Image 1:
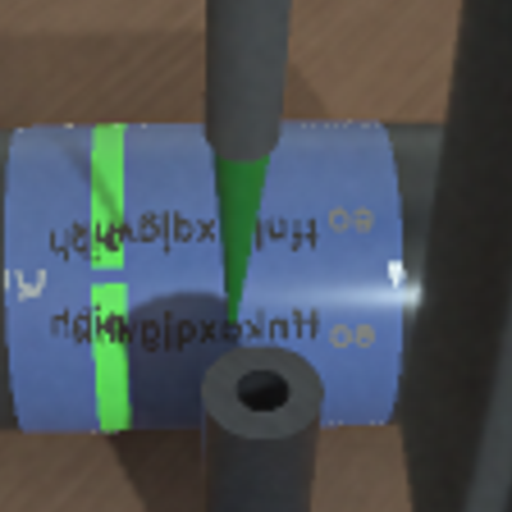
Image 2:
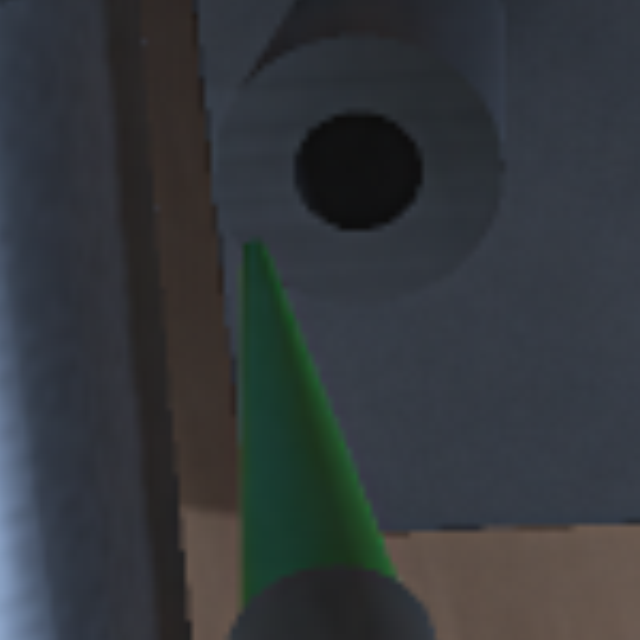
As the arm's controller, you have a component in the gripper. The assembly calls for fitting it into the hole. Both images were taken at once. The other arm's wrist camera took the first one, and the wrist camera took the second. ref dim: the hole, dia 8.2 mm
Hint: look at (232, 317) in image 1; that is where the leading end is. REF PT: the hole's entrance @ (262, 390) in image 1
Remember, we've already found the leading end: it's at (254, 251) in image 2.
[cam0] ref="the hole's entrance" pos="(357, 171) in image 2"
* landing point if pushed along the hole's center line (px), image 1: (230, 376)
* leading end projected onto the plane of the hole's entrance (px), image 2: (275, 198)
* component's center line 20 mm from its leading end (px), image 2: (281, 396)
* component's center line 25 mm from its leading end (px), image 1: (237, 223)

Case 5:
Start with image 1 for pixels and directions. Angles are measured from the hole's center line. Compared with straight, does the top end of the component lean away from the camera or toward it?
toward

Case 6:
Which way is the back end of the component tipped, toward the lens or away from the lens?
Toward the lens
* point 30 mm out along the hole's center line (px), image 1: (270, 251)

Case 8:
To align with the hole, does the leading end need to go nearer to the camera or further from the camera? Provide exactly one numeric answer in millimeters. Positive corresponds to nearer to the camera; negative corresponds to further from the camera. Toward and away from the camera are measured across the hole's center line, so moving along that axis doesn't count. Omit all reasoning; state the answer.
2.5

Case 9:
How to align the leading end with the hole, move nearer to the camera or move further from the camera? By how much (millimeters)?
2.5 mm nearer
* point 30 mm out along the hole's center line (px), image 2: (322, 297)

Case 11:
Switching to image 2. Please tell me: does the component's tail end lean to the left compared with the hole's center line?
no

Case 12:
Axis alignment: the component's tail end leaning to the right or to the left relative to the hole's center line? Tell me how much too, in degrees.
9° right

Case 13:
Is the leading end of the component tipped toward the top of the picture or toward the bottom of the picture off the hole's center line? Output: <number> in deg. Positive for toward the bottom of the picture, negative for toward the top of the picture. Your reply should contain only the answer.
-8

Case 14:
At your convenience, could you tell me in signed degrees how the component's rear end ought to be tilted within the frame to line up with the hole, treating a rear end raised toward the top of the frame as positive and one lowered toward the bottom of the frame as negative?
+8°
